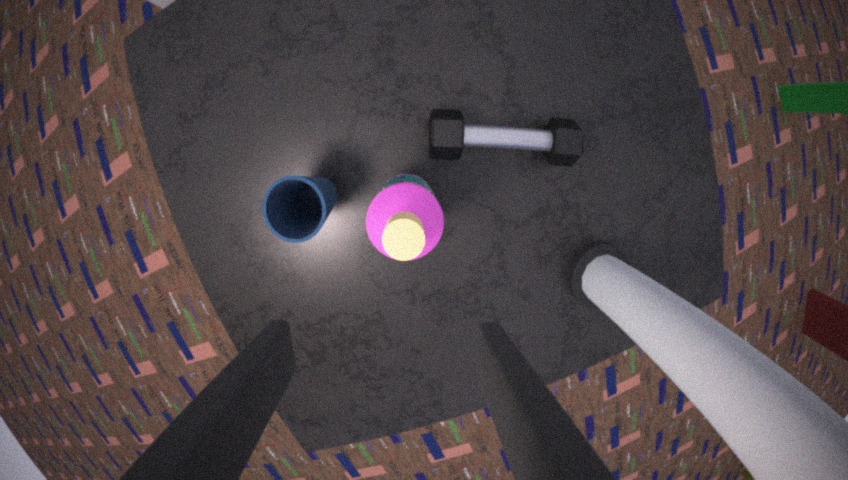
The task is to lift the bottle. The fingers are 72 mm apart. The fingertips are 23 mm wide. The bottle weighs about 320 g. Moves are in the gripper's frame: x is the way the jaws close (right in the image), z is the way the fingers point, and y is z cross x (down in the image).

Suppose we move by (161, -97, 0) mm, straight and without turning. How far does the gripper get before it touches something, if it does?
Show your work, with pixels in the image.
Path of the gripper's tip: (383, 350) to (742, 128)
Height above the table: 295 mm to 295 mm
Nothing is in the way.
Answer: All the way
